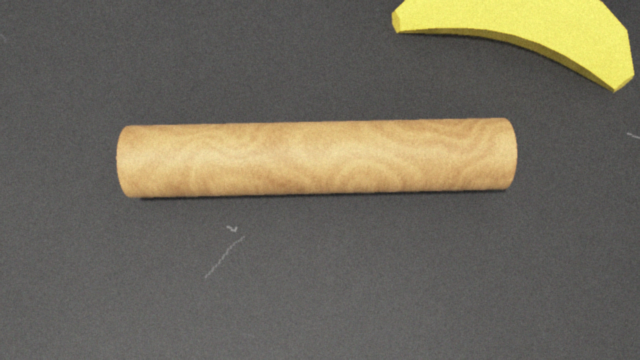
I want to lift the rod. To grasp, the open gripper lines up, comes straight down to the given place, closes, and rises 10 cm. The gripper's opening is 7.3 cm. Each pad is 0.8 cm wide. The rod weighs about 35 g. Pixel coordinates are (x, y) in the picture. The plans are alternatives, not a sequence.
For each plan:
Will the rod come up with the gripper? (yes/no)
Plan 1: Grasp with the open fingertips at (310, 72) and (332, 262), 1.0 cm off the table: yes
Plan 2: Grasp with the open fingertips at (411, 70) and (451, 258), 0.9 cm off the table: yes
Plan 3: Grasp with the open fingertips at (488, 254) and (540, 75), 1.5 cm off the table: no
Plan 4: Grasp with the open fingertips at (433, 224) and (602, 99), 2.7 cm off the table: no
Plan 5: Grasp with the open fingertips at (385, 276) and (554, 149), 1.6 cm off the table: no
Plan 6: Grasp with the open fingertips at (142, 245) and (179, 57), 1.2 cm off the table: yes
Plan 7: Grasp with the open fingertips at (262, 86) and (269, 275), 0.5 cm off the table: yes
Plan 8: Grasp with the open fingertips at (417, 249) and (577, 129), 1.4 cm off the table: no
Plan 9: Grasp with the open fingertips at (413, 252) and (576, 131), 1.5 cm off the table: no
